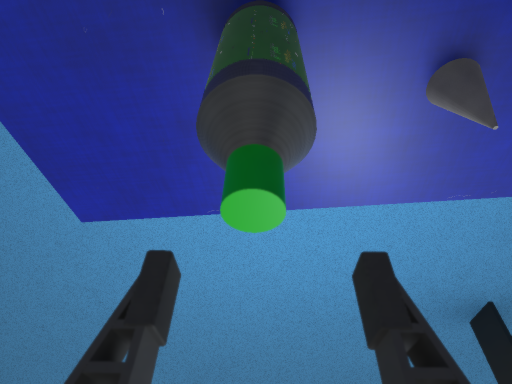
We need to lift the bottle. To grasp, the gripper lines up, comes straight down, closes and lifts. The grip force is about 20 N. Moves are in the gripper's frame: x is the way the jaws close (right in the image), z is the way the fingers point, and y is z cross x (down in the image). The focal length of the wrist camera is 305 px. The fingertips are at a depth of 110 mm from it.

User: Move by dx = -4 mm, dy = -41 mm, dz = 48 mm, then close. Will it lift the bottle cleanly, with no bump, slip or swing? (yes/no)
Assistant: no

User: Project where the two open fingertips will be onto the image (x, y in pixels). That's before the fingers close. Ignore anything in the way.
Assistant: (171, 93) and (340, 91)

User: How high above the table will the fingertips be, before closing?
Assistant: 175 mm

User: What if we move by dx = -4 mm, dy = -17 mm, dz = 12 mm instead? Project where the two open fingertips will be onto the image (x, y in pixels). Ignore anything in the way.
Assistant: (162, 207) and (345, 207)

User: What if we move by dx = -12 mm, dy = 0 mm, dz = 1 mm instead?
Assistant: (144, 260) and (320, 262)
